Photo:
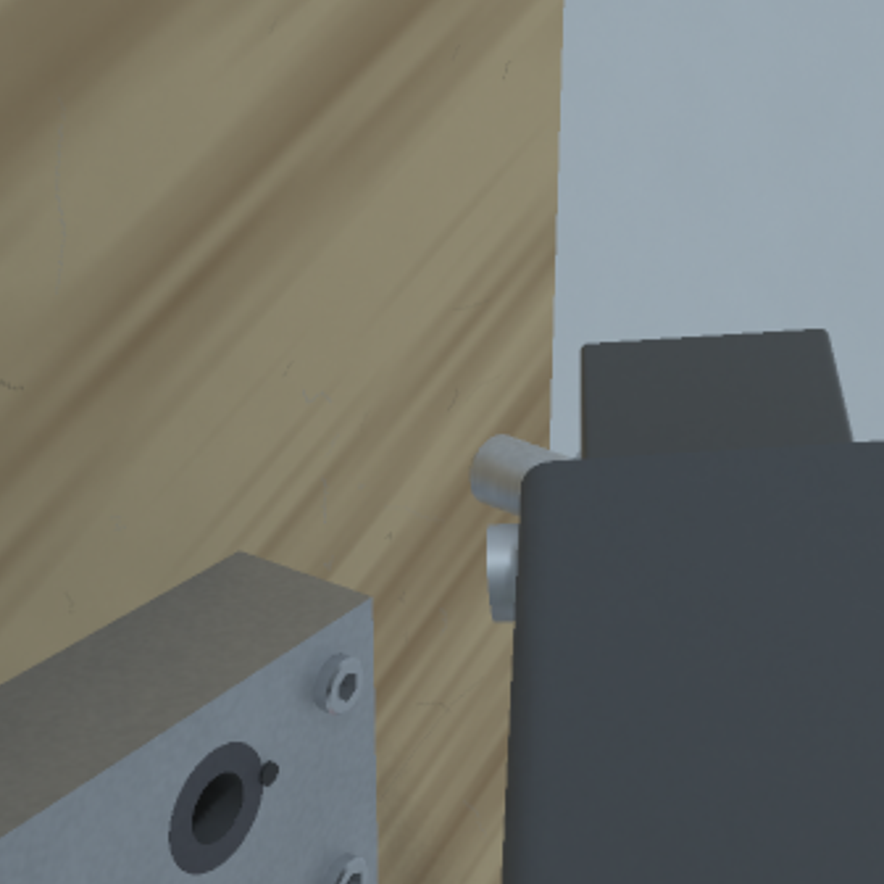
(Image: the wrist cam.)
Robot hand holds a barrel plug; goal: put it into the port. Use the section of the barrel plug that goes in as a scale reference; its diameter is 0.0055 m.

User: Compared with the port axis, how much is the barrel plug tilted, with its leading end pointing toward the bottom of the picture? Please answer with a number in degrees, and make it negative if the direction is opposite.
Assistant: -3.6

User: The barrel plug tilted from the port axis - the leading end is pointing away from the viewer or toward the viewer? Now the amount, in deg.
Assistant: Away, 6.3 deg

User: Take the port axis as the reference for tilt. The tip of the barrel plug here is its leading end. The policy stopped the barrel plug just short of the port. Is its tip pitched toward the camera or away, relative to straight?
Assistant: Its tip is pitched away from the camera.

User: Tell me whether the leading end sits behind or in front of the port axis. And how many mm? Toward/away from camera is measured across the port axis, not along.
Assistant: Behind, 1.5 mm

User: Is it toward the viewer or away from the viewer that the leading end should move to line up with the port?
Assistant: Toward

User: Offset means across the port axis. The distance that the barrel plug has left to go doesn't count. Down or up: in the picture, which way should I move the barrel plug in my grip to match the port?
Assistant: down

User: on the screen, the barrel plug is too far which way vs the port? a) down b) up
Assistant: b
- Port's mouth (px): [217, 808]
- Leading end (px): [486, 466]
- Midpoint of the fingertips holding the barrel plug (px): [709, 525]
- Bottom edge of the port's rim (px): [203, 844]
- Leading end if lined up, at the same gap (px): [330, 857]
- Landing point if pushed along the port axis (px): [371, 432]
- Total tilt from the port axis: 7.3 deg
